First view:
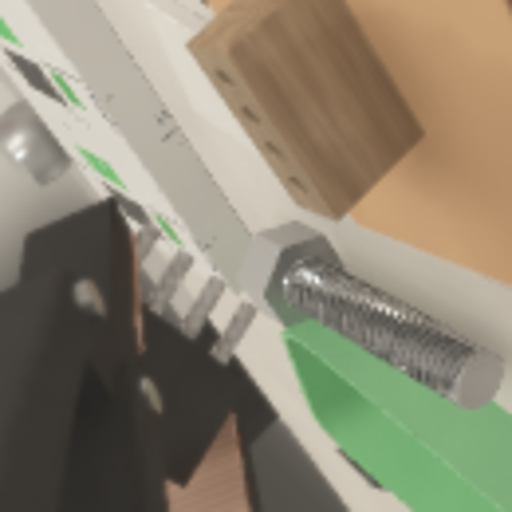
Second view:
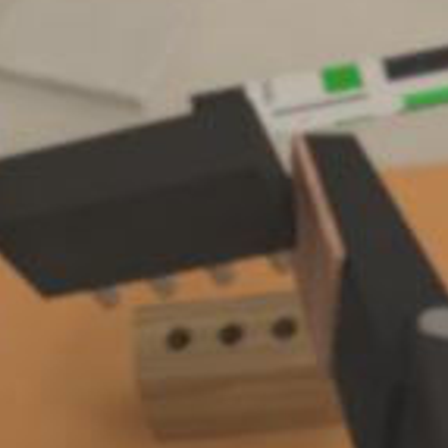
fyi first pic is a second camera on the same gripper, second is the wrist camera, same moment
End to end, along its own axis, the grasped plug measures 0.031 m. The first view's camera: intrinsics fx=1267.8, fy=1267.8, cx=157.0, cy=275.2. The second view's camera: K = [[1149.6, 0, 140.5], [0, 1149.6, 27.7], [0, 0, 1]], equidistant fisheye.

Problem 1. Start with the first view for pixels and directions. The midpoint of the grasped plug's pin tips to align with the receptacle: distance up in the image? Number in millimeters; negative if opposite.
8.7
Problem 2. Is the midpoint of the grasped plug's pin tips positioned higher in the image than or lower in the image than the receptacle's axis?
lower
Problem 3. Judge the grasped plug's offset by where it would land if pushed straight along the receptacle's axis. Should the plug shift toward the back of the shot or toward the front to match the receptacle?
Toward the back
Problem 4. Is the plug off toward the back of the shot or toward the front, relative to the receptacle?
Toward the front
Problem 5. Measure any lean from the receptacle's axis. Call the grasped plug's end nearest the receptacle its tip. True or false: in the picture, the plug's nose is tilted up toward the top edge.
True
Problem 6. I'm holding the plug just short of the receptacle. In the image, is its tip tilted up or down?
Up
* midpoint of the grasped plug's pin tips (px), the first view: (203, 267)
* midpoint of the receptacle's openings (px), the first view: (262, 135)
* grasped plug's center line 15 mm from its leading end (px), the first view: (154, 346)
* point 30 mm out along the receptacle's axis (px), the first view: (132, 260)
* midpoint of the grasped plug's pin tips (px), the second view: (195, 282)
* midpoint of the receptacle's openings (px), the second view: (256, 330)
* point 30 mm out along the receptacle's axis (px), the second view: (238, 209)
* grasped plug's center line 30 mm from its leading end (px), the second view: (113, 170)
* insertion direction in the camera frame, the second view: [0.15, 0.72, 0.67]
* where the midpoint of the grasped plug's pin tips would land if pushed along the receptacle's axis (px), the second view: (213, 367)
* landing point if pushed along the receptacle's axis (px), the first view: (301, 171)
